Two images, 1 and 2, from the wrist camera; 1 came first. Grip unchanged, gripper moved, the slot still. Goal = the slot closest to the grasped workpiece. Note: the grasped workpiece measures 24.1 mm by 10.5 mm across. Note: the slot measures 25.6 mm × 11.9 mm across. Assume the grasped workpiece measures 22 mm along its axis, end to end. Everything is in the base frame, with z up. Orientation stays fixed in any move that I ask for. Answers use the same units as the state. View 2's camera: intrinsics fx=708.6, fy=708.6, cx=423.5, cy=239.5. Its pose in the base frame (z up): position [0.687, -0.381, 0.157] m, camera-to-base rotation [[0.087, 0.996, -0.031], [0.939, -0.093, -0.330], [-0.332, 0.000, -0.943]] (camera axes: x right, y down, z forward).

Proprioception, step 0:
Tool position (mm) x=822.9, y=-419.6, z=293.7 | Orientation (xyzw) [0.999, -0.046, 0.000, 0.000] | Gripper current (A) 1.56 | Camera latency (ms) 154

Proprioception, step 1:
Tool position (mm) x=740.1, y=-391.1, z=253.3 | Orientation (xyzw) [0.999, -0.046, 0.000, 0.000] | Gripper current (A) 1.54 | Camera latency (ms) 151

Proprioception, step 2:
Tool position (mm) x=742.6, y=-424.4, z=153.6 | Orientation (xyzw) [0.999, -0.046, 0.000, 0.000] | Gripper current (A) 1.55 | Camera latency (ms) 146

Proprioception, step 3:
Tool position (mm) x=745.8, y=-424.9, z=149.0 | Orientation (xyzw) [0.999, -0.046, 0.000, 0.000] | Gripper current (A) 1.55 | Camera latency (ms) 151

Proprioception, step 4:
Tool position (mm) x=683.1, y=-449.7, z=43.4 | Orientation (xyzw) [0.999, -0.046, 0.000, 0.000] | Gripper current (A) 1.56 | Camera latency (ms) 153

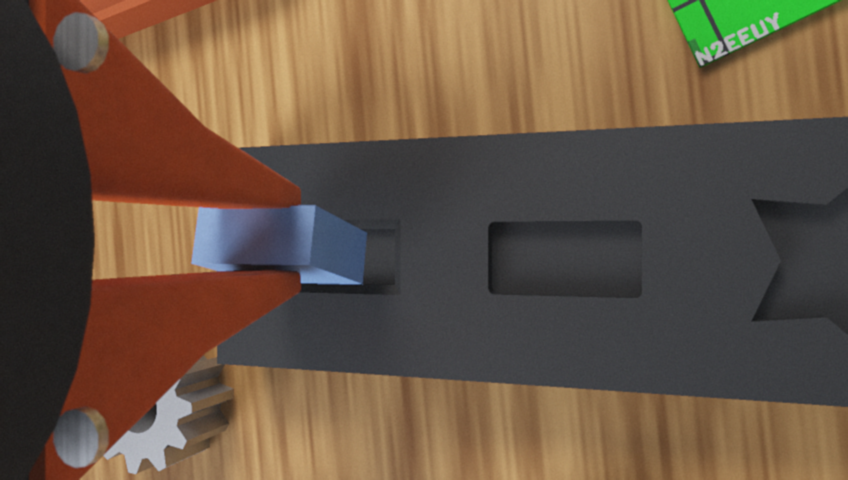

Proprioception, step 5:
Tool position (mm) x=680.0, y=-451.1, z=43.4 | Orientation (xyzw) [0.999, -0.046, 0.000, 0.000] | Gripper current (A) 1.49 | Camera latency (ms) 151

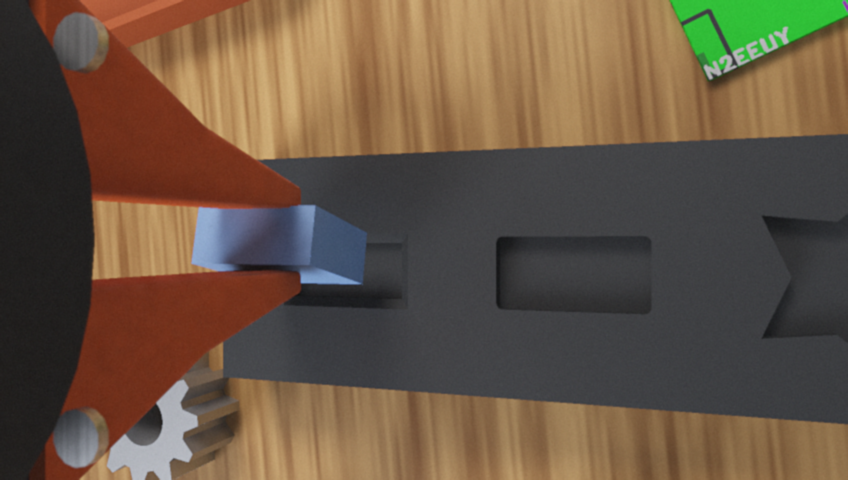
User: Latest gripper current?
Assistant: 1.49 A
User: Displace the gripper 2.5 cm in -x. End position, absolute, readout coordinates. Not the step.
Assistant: x=655.0, y=-451.1, z=43.4
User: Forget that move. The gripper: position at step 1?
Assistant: x=740.1, y=-391.1, z=253.3
